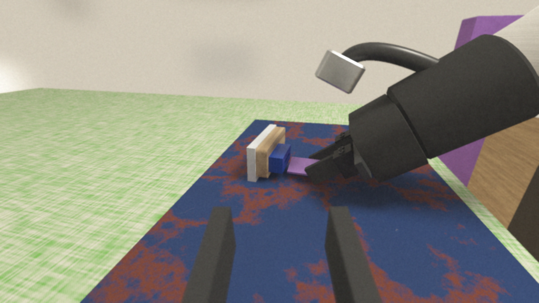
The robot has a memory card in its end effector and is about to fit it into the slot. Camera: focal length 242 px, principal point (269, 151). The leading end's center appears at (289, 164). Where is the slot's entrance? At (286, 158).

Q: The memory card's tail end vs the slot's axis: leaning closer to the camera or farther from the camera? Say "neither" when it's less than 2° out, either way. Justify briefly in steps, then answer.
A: If it were straight, the memory card would be seen about 80° from end-on
It's seen about 80° from end-on
Its tail end leans 80 - 80 = 0°
=> neither
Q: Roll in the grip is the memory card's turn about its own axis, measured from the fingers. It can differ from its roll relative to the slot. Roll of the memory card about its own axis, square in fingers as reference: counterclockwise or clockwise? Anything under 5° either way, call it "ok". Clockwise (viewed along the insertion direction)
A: Counterclockwise
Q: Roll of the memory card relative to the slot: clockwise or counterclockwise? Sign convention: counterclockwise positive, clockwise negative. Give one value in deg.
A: 14
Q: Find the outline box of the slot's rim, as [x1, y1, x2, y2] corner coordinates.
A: [284, 152, 289, 164]
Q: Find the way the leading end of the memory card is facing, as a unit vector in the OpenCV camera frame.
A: [-0.96, -0.11, 0.25]
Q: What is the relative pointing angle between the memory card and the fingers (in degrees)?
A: 36
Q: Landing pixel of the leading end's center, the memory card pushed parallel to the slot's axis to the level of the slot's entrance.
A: (286, 164)
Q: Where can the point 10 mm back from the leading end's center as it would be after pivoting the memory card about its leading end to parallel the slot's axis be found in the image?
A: (299, 165)
